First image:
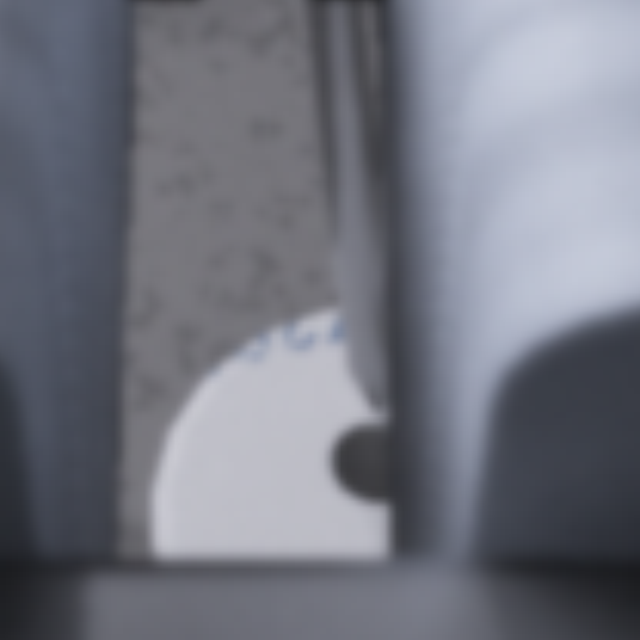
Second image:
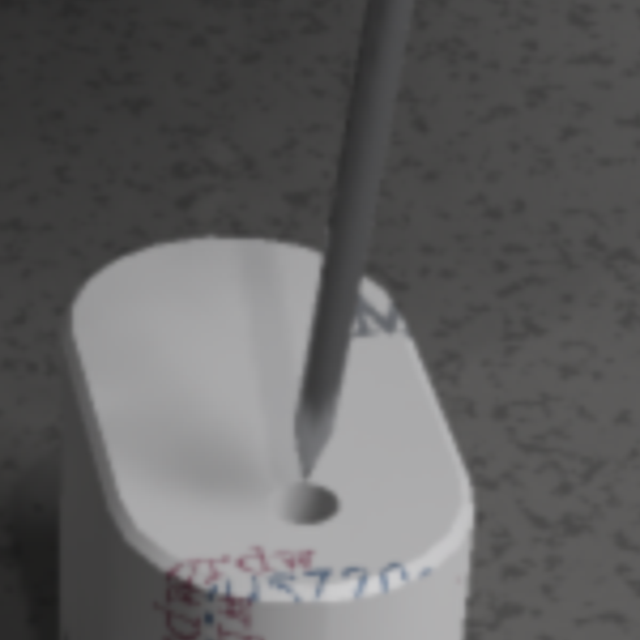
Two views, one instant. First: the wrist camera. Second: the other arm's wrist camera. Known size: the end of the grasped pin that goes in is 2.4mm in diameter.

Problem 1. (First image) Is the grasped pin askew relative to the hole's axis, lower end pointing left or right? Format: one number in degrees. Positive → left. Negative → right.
-6

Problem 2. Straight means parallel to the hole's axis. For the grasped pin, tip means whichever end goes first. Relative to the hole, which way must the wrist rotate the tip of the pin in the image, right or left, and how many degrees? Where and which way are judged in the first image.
Left, 6 degrees

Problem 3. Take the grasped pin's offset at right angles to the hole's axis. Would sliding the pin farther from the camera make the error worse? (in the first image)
Yes

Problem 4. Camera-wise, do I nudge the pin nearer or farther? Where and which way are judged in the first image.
nearer
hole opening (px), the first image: (376, 461)
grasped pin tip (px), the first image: (377, 411)
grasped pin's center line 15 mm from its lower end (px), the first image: (354, 193)
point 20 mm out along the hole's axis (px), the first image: (393, 168)
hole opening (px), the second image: (303, 503)
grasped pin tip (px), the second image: (304, 477)
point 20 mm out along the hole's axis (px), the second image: (321, 204)
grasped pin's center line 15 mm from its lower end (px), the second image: (344, 255)
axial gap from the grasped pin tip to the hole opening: 2.4 mm
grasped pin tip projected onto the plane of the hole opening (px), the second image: (302, 512)
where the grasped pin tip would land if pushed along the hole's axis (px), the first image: (375, 444)
